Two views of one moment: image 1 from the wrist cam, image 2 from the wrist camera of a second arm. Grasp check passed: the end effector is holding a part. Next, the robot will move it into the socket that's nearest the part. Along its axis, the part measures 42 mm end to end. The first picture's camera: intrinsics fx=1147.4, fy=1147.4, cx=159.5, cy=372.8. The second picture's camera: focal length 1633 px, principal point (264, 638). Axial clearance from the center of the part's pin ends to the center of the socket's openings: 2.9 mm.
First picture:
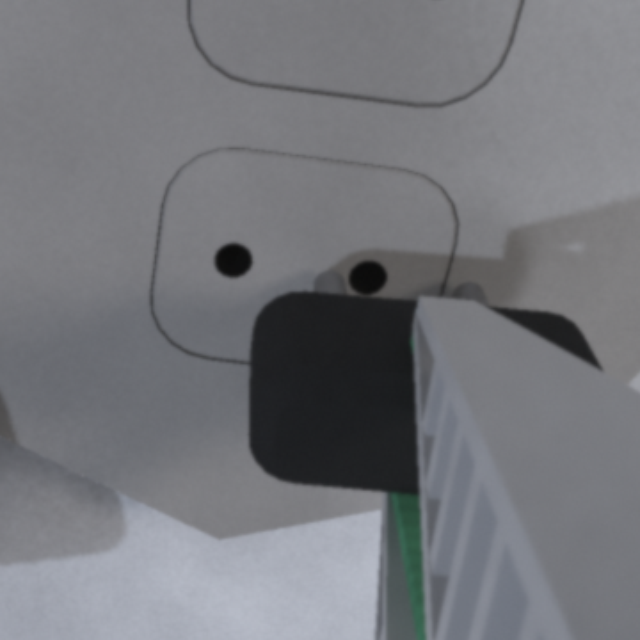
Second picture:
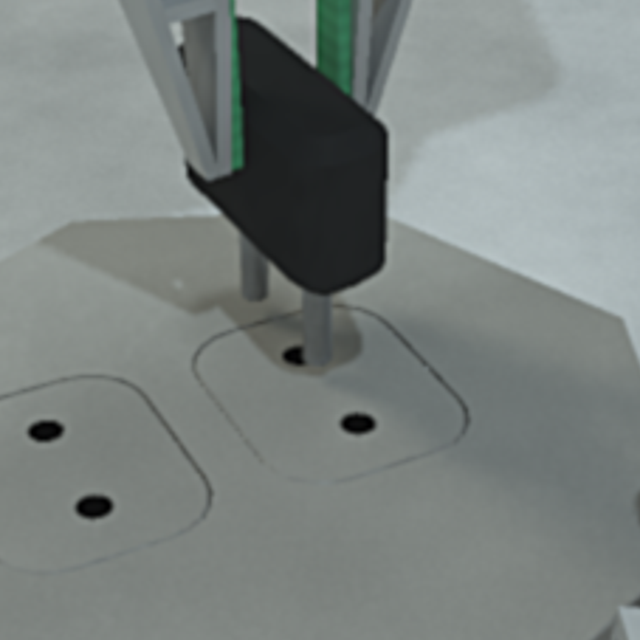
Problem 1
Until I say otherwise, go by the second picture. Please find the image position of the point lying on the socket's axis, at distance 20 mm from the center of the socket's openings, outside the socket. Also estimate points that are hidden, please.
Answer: (329, 272)
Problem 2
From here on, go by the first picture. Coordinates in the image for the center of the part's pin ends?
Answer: (398, 289)
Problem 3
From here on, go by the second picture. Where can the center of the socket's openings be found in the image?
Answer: (327, 388)
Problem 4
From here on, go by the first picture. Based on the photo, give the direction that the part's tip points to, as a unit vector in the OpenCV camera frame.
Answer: [0.08, -0.48, 0.88]
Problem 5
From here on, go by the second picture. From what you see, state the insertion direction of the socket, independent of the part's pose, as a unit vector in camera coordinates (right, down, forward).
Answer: [0.01, 0.71, 0.71]
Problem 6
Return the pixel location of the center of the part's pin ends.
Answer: (286, 327)
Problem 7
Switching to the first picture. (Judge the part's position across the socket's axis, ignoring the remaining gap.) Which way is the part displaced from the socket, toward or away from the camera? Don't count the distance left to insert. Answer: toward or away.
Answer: away
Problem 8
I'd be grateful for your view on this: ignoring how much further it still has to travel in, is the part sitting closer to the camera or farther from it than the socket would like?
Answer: farther
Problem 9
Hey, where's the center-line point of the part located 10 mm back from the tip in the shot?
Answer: (406, 320)
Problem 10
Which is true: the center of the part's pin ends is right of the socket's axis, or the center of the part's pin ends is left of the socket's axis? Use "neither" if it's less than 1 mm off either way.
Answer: right
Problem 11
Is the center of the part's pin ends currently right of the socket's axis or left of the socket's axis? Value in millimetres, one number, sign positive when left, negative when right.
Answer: -12.5
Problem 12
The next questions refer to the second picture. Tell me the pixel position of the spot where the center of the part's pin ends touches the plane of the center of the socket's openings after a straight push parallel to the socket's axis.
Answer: (286, 343)
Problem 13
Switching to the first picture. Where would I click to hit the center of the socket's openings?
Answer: (300, 269)
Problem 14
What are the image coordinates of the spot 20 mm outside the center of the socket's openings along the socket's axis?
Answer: (309, 339)
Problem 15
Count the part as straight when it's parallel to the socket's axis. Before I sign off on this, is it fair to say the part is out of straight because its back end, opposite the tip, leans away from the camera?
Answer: No
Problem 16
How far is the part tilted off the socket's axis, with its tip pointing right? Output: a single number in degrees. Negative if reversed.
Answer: +1
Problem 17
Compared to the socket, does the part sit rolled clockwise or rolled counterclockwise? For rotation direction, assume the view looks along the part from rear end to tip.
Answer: counterclockwise
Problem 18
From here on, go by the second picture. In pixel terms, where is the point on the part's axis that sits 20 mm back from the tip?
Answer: (282, 213)
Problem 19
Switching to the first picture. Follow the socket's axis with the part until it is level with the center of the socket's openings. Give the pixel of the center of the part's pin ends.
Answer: (395, 279)
